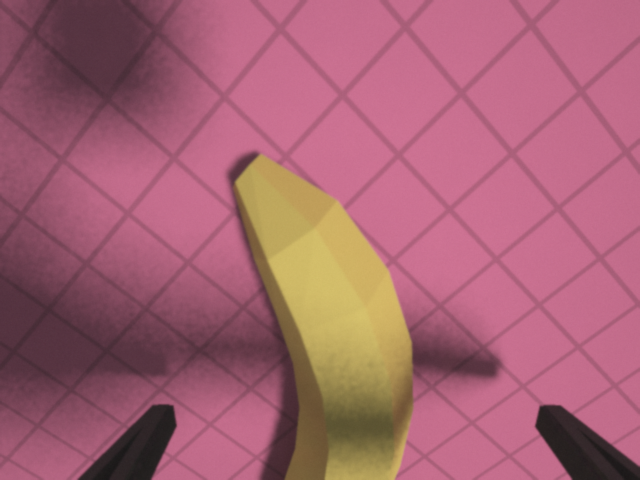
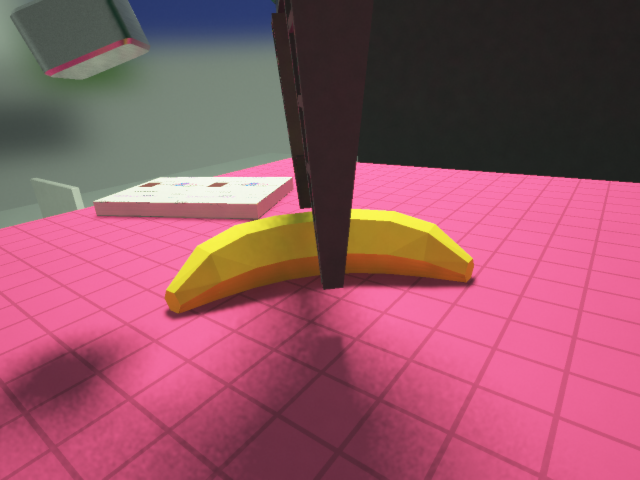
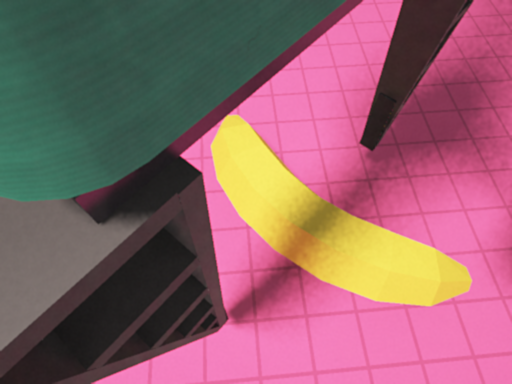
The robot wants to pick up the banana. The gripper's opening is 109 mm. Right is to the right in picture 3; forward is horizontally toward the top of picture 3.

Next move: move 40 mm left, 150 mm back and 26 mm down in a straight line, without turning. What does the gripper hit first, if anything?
The banana
